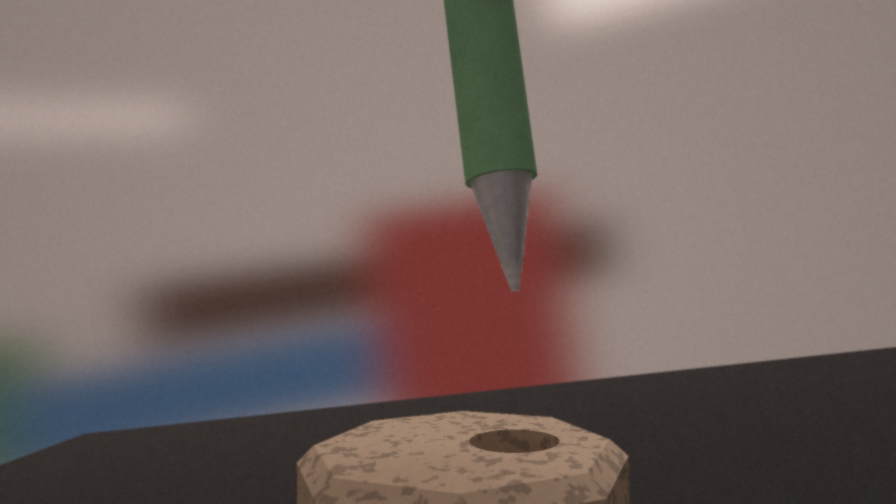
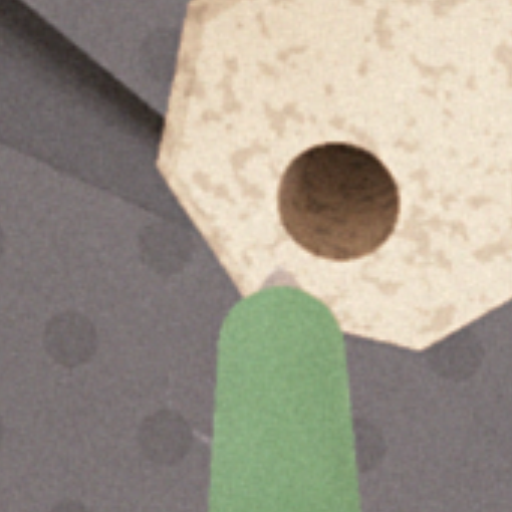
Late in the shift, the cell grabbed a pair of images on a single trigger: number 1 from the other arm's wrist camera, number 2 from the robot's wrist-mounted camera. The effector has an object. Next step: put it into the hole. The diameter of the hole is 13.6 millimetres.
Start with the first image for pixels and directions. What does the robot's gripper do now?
Swing the object's rear end 5 deg right and 6 deg to the near side, pivoting on its leading end. Shift the object 1 mm left and 4 mm to the far side. Then slide it straight in.
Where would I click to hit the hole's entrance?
(514, 440)
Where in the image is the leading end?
(515, 291)
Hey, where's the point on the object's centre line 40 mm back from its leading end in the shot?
(483, 39)
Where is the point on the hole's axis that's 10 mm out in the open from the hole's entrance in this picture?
(511, 373)
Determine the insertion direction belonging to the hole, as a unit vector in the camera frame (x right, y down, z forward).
[0.03, 1.00, -0.05]
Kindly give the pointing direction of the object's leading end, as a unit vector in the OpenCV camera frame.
[0.11, 0.98, -0.16]
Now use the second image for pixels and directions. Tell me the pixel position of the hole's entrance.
(338, 201)
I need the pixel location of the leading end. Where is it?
(279, 269)
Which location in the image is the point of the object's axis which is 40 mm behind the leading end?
(283, 478)
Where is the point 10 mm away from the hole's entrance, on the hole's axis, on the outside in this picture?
(328, 236)
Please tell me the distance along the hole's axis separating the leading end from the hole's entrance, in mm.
23 mm
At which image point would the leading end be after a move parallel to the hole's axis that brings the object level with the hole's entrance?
(307, 187)
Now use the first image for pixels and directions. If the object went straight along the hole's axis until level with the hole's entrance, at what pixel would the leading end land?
(520, 446)
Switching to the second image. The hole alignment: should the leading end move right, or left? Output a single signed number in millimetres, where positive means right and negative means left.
+4
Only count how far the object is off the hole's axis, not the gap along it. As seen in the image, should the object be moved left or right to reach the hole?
Right
